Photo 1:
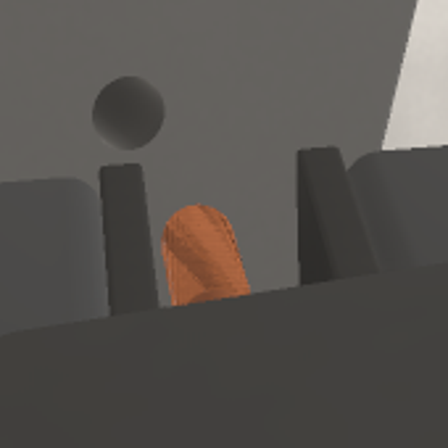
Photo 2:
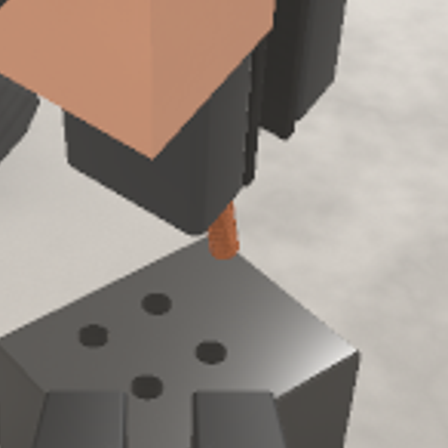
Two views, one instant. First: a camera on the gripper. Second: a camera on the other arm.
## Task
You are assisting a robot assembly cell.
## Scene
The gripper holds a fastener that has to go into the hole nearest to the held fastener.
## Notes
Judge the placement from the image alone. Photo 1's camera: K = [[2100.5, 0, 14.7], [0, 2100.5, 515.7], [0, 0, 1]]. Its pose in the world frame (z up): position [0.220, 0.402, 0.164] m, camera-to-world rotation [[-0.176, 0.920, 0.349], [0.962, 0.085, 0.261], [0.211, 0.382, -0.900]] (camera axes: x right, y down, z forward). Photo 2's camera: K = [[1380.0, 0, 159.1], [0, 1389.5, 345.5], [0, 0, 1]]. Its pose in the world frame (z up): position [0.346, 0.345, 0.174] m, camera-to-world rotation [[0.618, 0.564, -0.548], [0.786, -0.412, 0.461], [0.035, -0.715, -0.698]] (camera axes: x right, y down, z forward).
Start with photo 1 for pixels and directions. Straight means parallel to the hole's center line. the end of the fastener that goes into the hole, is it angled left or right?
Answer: right
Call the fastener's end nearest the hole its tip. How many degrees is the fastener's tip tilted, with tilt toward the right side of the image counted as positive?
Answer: 13°
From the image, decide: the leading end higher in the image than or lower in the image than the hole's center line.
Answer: Lower
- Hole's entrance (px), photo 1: [128, 113]
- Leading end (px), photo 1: [197, 238]
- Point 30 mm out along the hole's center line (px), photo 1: [281, 236]
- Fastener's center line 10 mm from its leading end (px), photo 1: [209, 290]
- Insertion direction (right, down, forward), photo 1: [-0.21, -0.38, 0.90]
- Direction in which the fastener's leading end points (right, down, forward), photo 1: [0.02, -0.38, 0.92]
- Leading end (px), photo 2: [224, 248]
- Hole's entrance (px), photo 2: [210, 352]
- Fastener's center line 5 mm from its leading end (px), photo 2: [220, 223]
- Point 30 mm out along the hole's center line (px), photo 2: [225, 184]
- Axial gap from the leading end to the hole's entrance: 21.8 mm
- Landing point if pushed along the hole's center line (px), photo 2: [214, 366]
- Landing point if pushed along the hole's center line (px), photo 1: [98, 149]
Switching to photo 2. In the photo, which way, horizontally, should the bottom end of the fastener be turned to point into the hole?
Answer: Left
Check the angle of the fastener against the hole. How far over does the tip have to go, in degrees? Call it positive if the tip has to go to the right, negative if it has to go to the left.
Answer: -8°
